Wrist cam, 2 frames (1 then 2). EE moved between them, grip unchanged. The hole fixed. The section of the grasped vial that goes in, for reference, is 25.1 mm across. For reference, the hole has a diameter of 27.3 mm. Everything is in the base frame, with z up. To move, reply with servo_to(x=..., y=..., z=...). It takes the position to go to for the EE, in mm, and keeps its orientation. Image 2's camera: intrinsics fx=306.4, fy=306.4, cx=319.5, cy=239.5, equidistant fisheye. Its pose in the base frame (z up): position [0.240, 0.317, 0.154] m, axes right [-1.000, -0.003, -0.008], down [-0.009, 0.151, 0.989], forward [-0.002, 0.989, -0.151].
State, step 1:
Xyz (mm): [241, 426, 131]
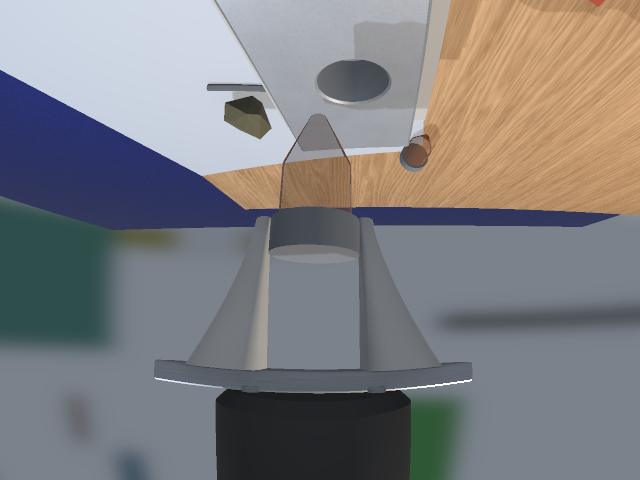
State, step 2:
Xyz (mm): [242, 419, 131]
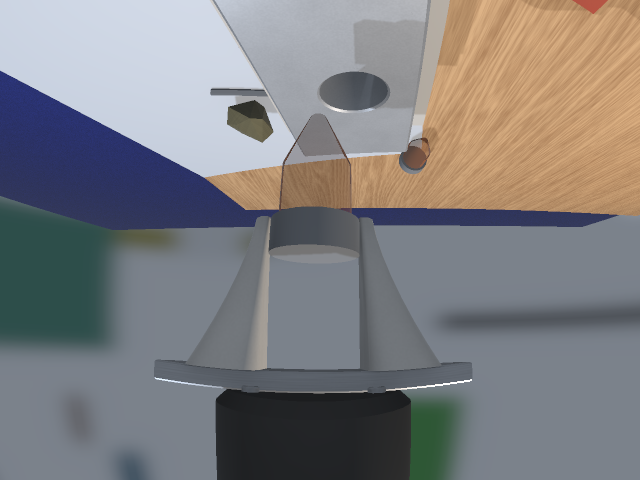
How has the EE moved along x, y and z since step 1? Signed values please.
[1, -7, 0]

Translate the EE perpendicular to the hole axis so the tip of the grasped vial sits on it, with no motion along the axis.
servo_to(x=228, y=414, z=131)

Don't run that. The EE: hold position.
servo_to(x=242, y=419, z=131)
